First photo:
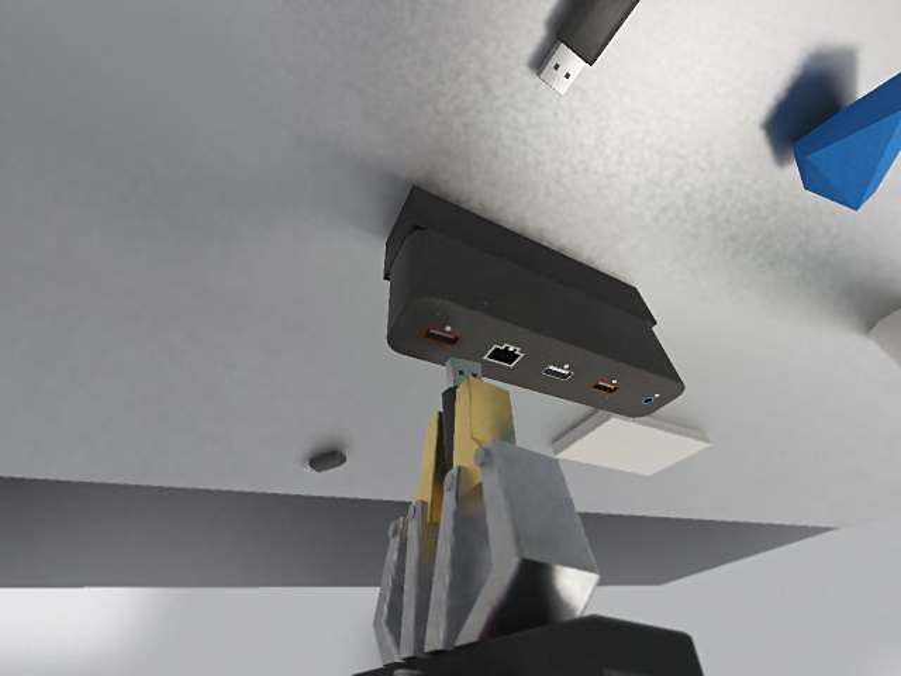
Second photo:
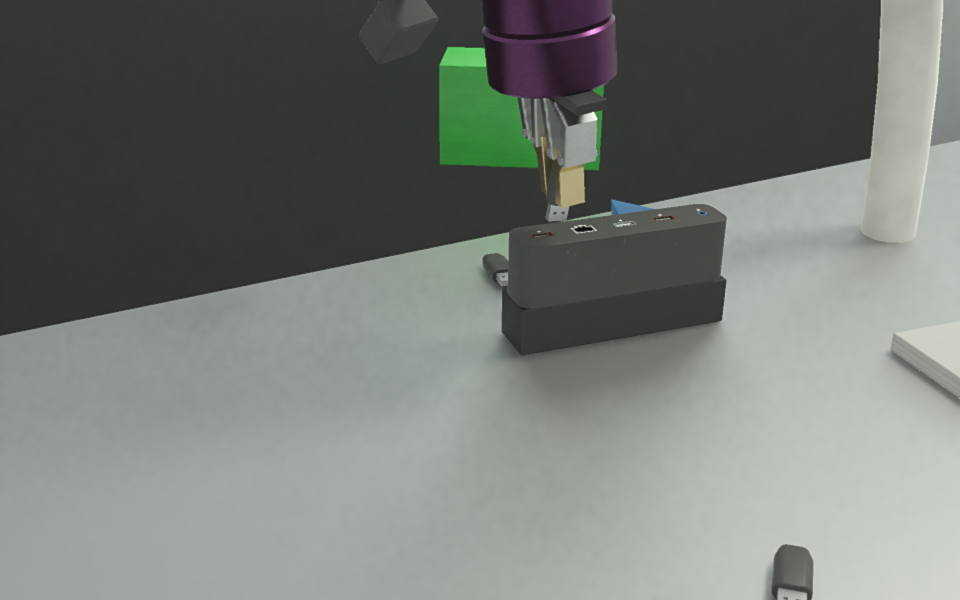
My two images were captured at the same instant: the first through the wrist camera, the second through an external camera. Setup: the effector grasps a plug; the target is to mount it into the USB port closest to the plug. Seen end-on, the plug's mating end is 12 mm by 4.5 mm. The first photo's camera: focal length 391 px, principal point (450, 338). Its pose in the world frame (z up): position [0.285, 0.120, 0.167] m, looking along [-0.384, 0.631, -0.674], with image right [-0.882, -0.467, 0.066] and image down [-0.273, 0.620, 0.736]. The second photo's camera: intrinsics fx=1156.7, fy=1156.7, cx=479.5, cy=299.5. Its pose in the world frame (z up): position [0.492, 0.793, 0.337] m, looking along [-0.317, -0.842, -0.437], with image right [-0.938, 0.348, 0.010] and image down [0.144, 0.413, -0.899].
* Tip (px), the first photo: (463, 362)
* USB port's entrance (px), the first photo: (441, 337)
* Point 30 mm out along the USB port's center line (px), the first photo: (446, 408)
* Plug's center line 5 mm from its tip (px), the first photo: (464, 375)
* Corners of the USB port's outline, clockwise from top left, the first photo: (428, 328), (459, 337), (453, 345), (423, 336)
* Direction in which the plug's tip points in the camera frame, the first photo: [-0.06, -0.84, 0.53]
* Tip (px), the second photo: (555, 219)
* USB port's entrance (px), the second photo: (542, 235)
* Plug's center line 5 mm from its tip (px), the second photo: (557, 212)
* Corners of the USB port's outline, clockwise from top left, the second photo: (531, 235), (550, 232), (553, 235), (534, 237)
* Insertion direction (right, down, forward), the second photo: [-0.01, 0.90, 0.44]
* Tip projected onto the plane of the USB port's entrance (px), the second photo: (555, 233)
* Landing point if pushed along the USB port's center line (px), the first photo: (461, 343)

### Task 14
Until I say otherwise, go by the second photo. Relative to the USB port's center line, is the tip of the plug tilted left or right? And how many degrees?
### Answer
Left, 8.0 deg

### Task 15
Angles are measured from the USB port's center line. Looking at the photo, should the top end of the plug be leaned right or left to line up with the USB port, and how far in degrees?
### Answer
Left, 8.0°

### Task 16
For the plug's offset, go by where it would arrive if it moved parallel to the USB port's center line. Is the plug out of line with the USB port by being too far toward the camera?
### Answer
No

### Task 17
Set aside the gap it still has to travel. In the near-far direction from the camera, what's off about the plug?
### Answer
It's too far from the camera.

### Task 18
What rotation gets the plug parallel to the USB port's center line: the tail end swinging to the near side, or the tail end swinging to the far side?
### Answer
Far side

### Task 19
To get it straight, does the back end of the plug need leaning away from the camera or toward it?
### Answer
Away from the camera
